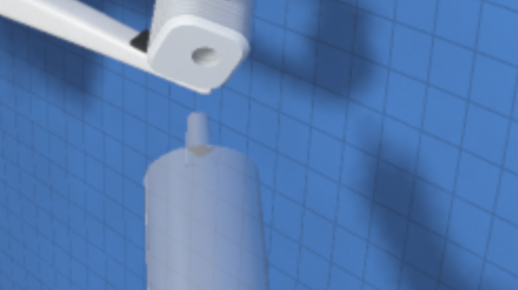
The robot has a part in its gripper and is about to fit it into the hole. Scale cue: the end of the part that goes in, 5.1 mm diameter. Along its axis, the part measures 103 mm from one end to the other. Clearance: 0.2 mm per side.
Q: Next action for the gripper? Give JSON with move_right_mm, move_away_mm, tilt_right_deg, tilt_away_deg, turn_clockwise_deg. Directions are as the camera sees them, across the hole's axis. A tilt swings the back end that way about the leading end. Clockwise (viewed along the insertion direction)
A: {"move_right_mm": 0.1, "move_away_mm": -2.1, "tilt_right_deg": -8, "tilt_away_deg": -2, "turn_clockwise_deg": 0}
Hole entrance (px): (205, 57)
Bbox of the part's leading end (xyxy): [186, 111, 209, 125]
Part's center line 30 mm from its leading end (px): (206, 261)
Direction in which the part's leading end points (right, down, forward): [-0.04, -0.89, 0.46]
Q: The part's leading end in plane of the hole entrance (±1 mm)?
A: No
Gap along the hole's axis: 13.6 mm
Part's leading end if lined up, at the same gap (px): (199, 111)
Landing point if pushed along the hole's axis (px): (204, 64)
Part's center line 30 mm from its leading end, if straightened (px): (181, 257)
